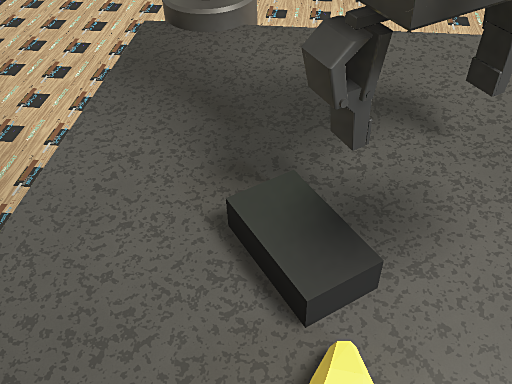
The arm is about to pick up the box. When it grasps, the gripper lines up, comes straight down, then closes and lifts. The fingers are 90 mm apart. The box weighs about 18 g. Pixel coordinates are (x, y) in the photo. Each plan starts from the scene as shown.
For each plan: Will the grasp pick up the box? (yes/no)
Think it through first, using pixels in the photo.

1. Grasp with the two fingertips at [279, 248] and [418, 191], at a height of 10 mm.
Way in: a finger hits the box at [288, 246].
Answer: no

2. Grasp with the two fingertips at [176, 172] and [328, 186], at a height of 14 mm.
Way in: clear.
The fingers overlap it by 8 mm from their tips.
They meet a corner or a slope.
That's too steep for friction to hold.
Answer: no

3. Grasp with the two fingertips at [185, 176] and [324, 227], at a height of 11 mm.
Way in: a finger hits the box at [330, 207].
Answer: no
